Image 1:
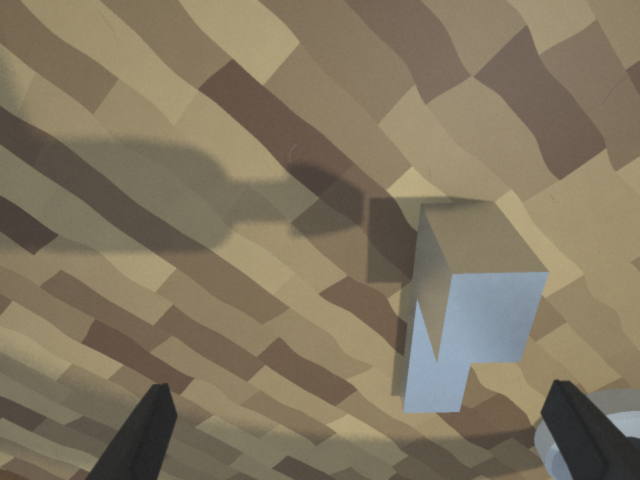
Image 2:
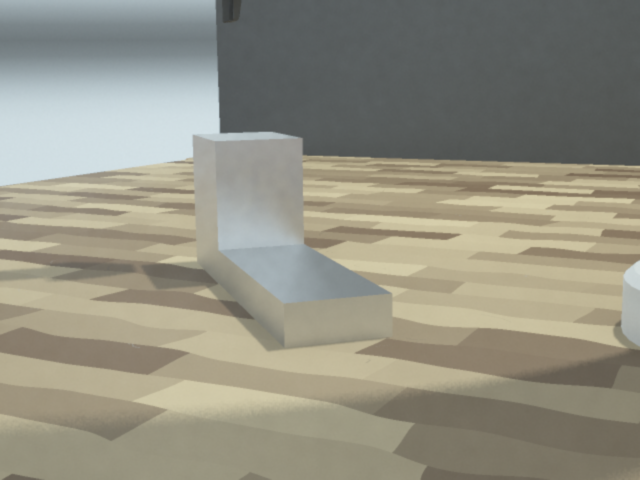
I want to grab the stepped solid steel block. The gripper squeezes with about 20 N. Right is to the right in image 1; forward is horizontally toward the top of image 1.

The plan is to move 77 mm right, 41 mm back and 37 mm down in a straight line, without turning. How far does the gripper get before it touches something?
All the way
